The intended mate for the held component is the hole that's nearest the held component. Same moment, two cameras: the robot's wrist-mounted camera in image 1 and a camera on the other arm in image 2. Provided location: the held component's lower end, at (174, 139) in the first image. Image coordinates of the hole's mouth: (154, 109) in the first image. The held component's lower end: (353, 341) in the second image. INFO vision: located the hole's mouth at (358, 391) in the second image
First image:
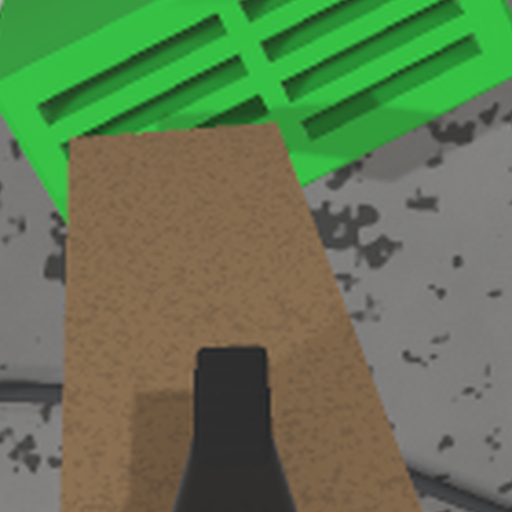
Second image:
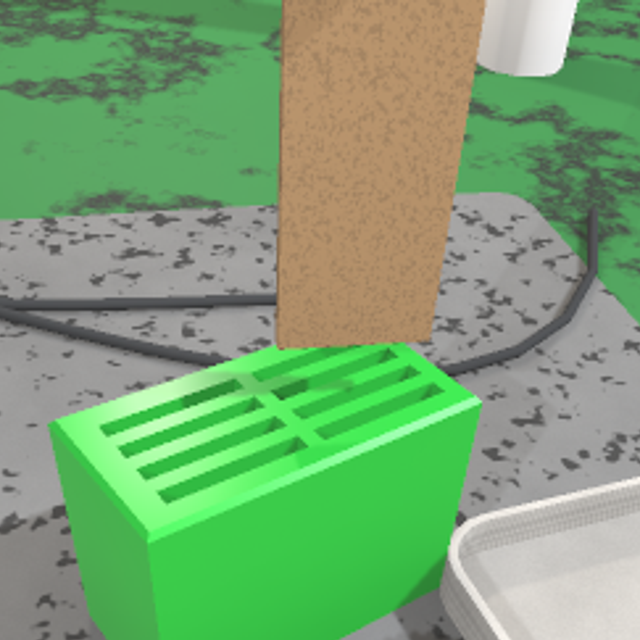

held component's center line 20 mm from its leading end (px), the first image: (185, 204)
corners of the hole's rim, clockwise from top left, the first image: (58, 145), (238, 53), (249, 74), (71, 166)
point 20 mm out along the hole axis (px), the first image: (162, 166)
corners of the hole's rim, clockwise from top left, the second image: (290, 409), (409, 364), (421, 373), (302, 420)
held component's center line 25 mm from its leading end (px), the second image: (364, 218)
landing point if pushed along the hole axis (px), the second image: (348, 392)
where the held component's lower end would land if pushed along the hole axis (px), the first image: (168, 106)
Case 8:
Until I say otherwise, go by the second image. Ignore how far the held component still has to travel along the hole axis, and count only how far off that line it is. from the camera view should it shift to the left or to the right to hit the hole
to the right
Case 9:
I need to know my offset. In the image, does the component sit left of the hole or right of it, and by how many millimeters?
Left of it, 2.1 mm
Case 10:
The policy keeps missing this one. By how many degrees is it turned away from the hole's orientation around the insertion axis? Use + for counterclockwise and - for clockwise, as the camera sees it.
-25°
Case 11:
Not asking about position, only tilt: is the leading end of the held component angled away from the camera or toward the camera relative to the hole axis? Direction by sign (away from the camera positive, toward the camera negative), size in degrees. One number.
0
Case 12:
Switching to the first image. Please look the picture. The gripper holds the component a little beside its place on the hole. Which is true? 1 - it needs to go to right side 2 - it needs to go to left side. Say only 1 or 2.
2
